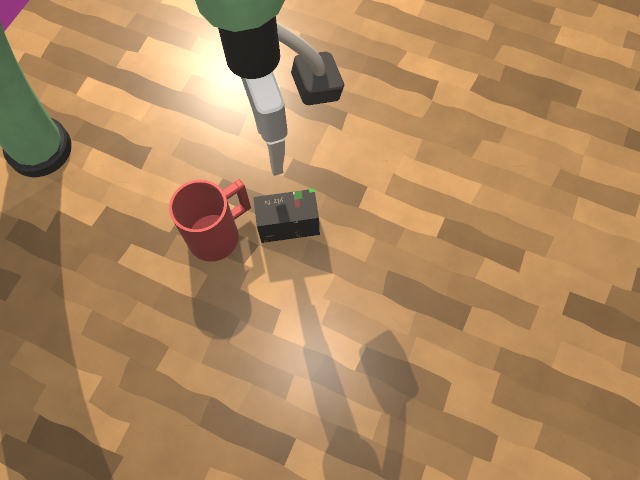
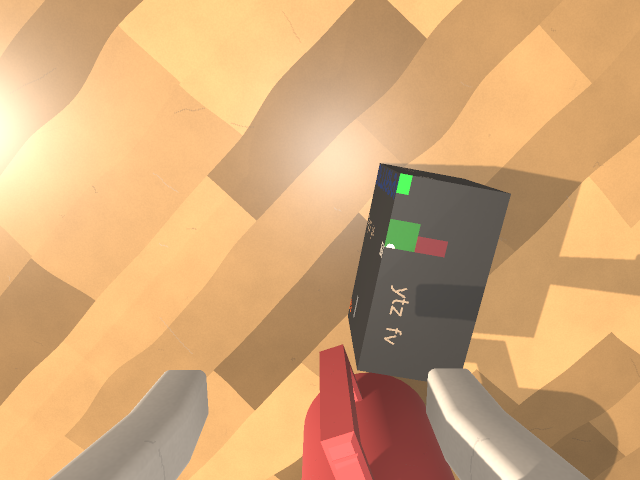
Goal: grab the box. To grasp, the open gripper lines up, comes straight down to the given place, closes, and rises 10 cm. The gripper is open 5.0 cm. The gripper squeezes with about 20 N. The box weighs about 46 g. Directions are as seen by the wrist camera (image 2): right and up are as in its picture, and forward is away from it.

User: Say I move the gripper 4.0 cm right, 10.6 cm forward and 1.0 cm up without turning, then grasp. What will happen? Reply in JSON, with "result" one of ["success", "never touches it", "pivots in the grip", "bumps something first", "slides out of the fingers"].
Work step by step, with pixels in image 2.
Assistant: Open fingertips: (351, 295) and (461, 295)
Their height above the table: 2.4 cm
Way in: clear.
The fingers overlap it by 3.2 cm from their tips.
Width at the pads: 4.2 cm
Once gripped, the pads press on it about 10° from head-on.
Weight: about 46 g
Center of mass: (415, 265), 1.6 cm horizontally from the middle of where it's gripped
The pads can hold that.
Answer: {"result": "success"}

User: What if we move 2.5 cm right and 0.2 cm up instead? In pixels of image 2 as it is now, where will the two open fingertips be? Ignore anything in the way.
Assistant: (316, 386) and (535, 384)

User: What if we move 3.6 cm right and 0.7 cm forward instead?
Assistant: (364, 384) and (570, 383)
